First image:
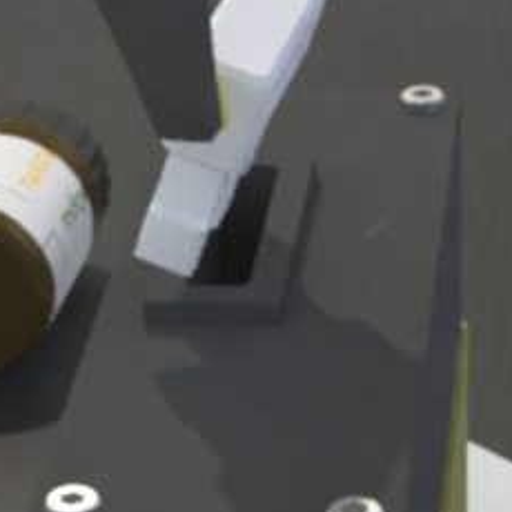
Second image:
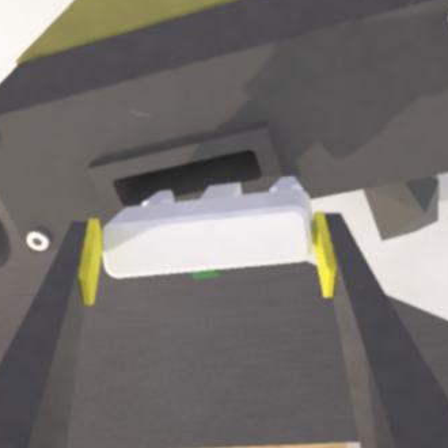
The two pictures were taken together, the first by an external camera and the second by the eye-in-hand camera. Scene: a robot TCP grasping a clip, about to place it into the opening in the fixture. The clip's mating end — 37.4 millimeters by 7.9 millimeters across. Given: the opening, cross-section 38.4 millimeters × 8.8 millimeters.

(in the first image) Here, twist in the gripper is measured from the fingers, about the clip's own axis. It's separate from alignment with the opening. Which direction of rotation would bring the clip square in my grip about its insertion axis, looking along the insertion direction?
Clockwise
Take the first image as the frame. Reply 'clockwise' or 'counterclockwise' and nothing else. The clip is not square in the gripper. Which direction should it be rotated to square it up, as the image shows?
clockwise
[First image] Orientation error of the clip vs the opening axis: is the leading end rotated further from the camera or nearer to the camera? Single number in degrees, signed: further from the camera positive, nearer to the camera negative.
7
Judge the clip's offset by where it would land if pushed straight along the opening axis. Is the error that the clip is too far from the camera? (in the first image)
No
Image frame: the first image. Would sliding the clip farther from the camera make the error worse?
No
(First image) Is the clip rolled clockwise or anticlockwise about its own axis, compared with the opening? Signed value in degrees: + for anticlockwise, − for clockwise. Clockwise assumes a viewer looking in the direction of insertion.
-7
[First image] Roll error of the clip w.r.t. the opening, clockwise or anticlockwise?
clockwise
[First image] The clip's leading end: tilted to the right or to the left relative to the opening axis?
left
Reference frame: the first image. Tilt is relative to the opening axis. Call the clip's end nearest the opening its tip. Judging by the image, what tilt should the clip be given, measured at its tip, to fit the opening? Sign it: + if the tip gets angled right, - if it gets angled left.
19°
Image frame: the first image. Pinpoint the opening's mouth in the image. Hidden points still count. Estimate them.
(233, 223)
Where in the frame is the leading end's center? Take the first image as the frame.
(194, 207)
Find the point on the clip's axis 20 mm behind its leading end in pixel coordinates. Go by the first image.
(239, 83)
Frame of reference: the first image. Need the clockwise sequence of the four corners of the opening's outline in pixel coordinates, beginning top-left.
(218, 164), (280, 165), (249, 286), (182, 285)
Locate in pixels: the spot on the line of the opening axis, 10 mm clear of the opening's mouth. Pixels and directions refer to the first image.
(230, 157)
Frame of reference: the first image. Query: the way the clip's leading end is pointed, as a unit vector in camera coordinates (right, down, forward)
[-0.22, 0.78, 0.58]
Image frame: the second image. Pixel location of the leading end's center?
(227, 200)
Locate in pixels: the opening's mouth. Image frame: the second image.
(185, 179)
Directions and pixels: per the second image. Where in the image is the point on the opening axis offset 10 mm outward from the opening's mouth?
(178, 202)
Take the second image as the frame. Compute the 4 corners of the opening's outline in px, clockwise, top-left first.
(110, 180), (253, 148), (264, 178), (123, 207)
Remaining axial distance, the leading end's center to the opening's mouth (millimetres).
7.4 mm
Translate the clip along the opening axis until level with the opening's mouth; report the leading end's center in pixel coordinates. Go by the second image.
(230, 182)
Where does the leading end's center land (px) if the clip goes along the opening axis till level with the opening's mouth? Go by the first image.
(196, 257)
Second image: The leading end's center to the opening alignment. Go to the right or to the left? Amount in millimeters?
11.1 mm left
